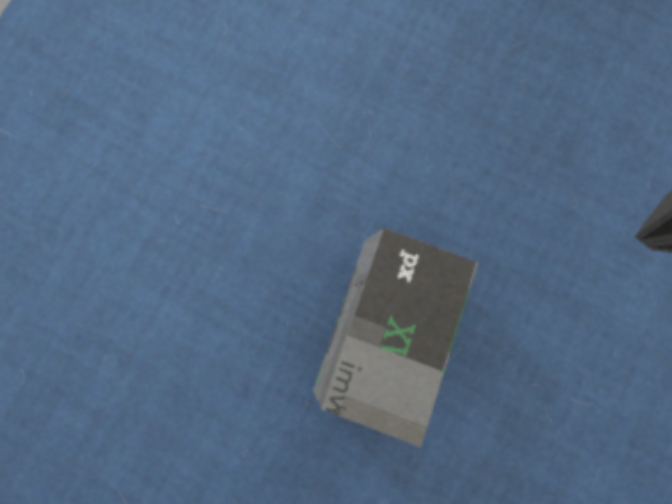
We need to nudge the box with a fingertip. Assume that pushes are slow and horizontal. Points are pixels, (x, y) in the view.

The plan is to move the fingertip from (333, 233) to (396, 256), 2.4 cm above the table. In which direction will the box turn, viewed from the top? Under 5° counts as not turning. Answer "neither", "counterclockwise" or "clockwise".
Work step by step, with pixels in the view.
In the view, it goes mostly right.
The center of mass is at (389, 331).
The push's line passes above the center of mass.
Pushing right, above the center of mass, turns it clockwise.
Answer: clockwise
